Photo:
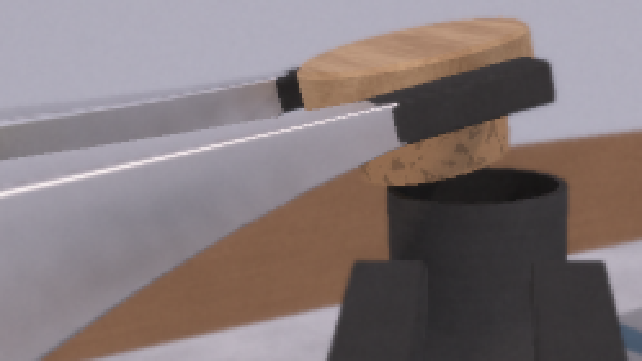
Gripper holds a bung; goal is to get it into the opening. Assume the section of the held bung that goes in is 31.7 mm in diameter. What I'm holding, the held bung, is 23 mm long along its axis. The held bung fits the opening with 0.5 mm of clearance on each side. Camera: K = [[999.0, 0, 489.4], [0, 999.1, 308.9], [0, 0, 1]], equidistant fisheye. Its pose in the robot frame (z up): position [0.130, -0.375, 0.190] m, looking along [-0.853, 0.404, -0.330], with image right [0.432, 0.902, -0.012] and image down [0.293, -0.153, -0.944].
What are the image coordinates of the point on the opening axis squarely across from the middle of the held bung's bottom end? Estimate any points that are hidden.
(476, 155)
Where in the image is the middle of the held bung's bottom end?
(435, 159)
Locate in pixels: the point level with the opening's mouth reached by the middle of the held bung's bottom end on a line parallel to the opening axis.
(435, 188)
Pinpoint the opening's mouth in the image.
(477, 184)
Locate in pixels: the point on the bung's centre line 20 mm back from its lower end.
(414, 59)
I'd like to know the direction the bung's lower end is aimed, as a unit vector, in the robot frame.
[-0.01, 0.19, -0.98]
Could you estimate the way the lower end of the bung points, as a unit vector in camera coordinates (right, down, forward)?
[0.17, 0.90, 0.41]
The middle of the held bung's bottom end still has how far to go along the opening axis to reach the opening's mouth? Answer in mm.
5.8 mm
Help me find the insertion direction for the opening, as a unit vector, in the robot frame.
[0.00, 0.00, -1.00]
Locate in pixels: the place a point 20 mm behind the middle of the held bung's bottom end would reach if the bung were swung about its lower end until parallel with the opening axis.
(432, 56)
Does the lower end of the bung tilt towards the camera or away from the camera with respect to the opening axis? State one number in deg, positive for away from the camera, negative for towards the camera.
+5
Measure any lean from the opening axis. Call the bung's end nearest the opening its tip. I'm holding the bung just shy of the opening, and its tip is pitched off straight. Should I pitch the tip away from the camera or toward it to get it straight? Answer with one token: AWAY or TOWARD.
TOWARD
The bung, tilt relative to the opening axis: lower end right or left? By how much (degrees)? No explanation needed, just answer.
right, 10°
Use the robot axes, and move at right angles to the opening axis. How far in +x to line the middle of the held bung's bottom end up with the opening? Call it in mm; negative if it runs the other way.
+0.2
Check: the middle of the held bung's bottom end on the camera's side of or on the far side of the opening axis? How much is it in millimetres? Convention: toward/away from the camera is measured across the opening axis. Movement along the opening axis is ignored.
Unclear from this view: somewhere between 9.0 mm to the camera's side and 2.0 mm to the far side. I'd look again from closer, or from another side.
